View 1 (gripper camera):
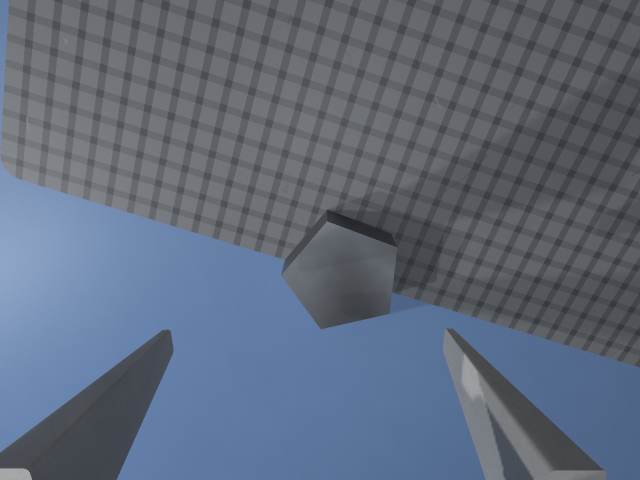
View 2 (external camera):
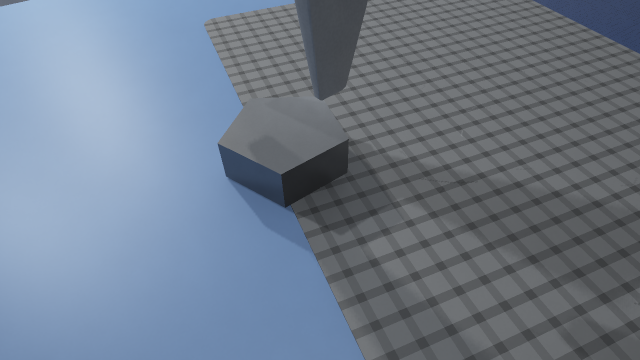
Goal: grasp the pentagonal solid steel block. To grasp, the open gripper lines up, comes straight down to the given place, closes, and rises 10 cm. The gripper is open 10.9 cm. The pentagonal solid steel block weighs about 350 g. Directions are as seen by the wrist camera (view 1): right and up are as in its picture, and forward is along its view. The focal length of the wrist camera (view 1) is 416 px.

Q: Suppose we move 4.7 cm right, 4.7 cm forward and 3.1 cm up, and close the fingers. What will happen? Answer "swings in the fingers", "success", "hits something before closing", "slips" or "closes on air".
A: hits something before closing

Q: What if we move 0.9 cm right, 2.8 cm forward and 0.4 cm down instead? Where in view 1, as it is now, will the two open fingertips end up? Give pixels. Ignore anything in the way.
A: (211, 335) and (443, 334)

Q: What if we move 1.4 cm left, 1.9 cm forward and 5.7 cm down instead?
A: (156, 457) and (400, 458)

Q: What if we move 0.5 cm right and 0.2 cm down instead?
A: (183, 344) and (455, 343)

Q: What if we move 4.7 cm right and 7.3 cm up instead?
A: (288, 158) and (561, 154)
